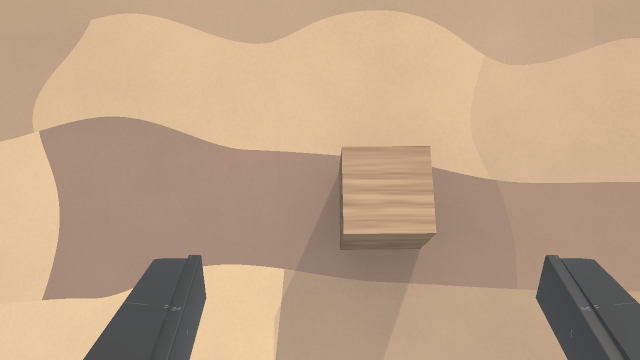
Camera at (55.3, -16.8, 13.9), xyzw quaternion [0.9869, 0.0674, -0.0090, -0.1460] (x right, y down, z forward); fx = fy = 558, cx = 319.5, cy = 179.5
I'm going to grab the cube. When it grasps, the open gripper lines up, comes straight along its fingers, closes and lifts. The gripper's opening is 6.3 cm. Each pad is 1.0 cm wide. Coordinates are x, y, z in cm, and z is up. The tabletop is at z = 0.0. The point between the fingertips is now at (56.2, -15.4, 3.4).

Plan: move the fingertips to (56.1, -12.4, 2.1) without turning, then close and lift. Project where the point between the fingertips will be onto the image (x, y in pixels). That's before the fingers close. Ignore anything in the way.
(380, 150)

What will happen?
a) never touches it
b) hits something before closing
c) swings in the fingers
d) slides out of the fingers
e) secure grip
e
